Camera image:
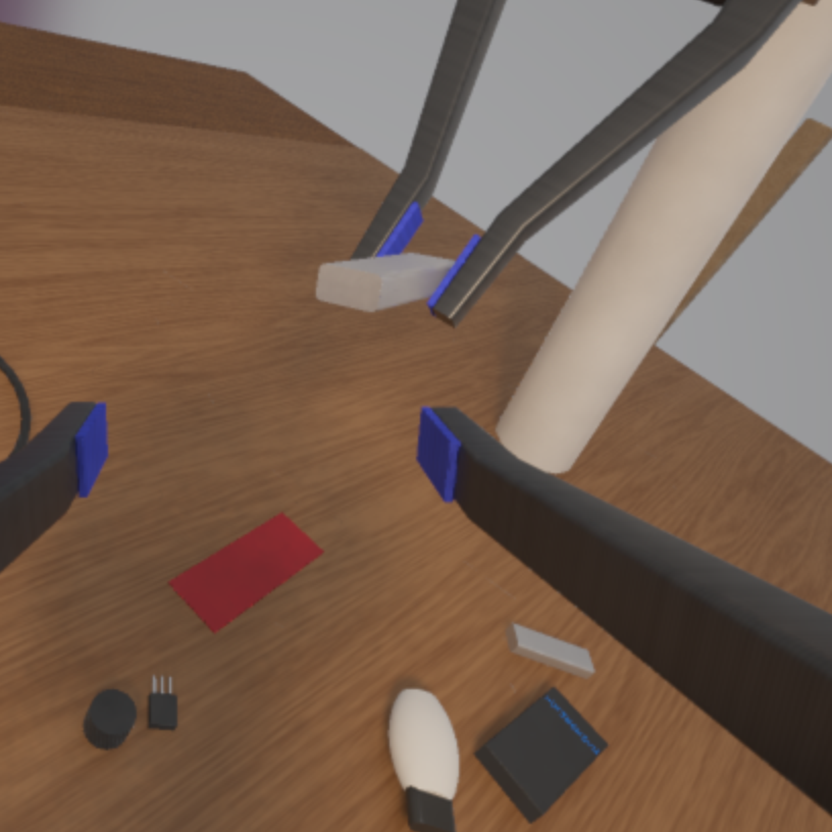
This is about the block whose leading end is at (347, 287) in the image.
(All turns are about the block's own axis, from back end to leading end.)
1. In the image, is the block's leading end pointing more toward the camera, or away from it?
Toward

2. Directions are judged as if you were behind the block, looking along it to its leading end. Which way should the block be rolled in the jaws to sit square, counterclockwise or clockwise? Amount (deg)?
Counterclockwise, 18 degrees
